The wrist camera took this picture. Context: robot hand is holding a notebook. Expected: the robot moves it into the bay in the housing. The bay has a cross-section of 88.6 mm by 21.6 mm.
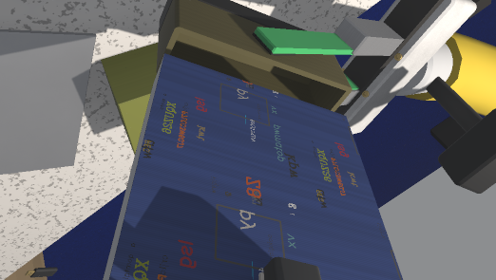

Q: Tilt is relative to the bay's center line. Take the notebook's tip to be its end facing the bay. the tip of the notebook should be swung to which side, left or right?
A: left
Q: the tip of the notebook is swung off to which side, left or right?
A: right
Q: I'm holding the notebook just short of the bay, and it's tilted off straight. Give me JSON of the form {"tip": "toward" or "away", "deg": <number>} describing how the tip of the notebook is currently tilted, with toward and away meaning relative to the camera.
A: {"tip": "away", "deg": 4}
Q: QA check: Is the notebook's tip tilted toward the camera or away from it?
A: The tip is tilted 4° away from the camera.
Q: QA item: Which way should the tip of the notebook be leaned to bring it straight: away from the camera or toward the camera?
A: The tip should be leaned 4° toward the camera.
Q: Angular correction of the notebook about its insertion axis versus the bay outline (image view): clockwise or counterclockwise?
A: clockwise
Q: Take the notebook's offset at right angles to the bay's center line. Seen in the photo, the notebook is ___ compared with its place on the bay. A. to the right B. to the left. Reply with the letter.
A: B
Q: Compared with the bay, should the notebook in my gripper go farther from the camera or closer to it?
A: It should go farther from the camera.
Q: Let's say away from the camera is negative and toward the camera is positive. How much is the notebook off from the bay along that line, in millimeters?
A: +3.9 mm
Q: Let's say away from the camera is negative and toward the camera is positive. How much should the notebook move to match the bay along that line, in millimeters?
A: -3.9 mm
